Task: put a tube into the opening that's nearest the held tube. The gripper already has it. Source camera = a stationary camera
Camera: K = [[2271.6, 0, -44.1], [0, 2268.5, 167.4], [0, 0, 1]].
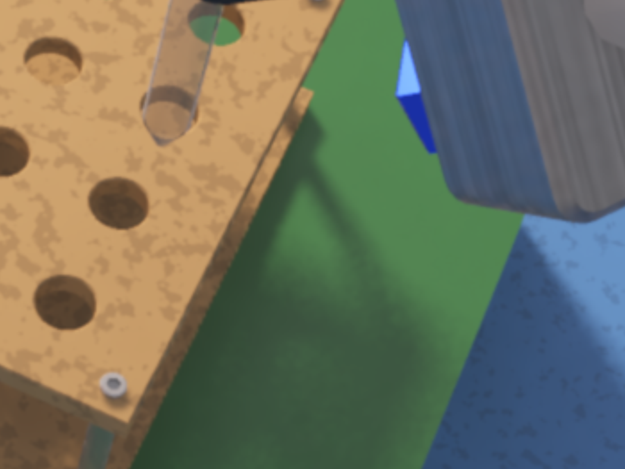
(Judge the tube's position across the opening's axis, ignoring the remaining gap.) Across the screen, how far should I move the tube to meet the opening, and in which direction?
4.6 mm to the left

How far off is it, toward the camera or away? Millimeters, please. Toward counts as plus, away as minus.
-3.0 mm

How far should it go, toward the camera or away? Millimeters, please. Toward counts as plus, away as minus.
+3.0 mm

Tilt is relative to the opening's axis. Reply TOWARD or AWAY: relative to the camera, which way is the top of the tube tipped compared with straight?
TOWARD
